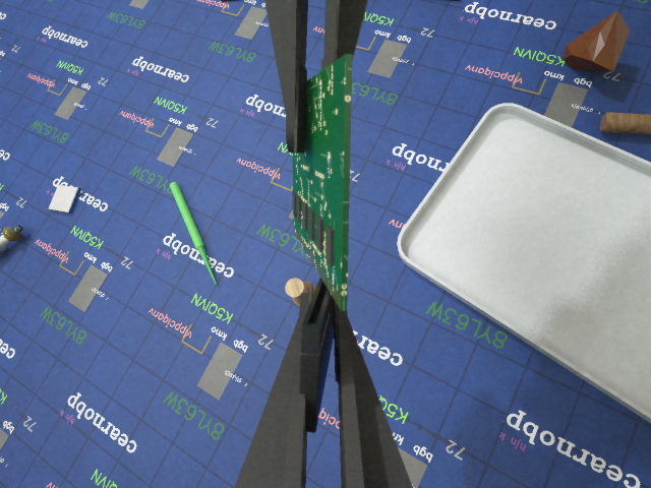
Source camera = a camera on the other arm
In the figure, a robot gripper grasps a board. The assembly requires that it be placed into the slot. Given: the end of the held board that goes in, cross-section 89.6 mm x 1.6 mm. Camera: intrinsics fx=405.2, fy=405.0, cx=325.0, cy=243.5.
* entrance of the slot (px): (328, 273)
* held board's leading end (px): (312, 260)
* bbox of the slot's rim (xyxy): [308, 246, 339, 321]
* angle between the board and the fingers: 3.7°
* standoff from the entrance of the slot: 2.3 mm
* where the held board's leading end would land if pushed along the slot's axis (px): (312, 267)
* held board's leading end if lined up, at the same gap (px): (328, 266)
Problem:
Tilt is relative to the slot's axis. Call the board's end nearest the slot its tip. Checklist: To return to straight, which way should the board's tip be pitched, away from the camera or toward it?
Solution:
The tip should be pitched 3.1° toward the camera.
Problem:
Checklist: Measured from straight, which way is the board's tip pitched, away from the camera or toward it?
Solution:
The tip is pitched 3.1° away from the camera.
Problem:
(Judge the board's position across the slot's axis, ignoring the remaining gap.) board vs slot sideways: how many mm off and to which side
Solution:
5.9 mm, left
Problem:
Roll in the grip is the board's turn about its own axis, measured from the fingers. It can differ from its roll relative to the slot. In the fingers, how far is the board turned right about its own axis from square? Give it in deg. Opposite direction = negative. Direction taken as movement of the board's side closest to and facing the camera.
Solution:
+18.3
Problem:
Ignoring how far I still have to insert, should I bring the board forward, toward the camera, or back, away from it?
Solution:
I should bring it forward.
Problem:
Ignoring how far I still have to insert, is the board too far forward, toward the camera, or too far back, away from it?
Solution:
It's too far back.
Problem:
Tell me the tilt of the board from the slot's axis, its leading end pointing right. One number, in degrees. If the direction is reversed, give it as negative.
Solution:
+2.1
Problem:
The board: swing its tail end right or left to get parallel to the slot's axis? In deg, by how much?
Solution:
2.1° right
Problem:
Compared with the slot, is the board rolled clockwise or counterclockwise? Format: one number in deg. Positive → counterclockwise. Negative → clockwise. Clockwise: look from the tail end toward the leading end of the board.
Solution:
+18.2
